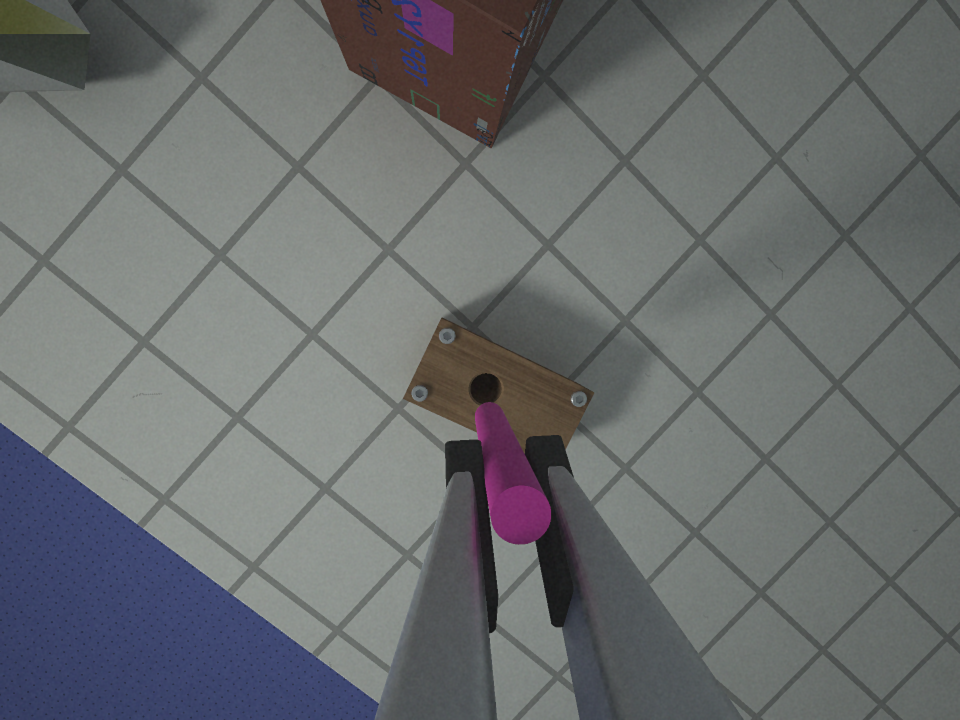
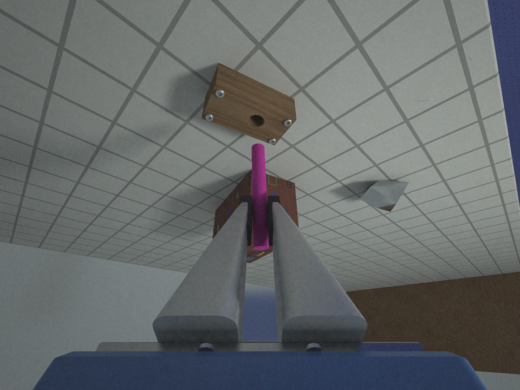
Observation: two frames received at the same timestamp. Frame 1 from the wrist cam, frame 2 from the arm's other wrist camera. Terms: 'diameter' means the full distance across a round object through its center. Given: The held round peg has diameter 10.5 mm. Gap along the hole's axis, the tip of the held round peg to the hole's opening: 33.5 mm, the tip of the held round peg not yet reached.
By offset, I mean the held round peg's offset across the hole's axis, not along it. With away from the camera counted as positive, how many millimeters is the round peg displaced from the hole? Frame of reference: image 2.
-3.8 mm

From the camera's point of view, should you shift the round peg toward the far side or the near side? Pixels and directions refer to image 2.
The far side

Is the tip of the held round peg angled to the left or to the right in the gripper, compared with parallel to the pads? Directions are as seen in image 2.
Left

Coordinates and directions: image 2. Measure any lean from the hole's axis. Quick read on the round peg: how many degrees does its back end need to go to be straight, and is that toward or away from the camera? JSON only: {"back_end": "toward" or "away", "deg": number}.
{"back_end": "toward", "deg": 2}

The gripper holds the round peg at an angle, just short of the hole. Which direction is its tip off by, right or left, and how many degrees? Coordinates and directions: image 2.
Left, 2 degrees

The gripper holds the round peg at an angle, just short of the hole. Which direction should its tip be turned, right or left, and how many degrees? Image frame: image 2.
Right, 2 degrees
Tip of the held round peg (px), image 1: (489, 416)
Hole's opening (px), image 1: (486, 389)
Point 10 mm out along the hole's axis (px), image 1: (488, 393)
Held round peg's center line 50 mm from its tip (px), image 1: (502, 458)
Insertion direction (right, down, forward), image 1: [-0.07, -0.11, 0.99]
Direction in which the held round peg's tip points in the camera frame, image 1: [-0.04, -0.08, 1.00]
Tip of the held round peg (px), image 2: (258, 147)
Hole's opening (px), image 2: (255, 121)
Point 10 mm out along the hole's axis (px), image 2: (255, 129)
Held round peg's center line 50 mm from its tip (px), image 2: (259, 203)
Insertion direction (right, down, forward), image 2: [0.00, -0.87, 0.50]
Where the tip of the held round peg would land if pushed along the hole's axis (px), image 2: (258, 118)
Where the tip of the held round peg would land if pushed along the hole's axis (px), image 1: (482, 398)

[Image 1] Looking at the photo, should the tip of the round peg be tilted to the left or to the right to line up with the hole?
To the left.
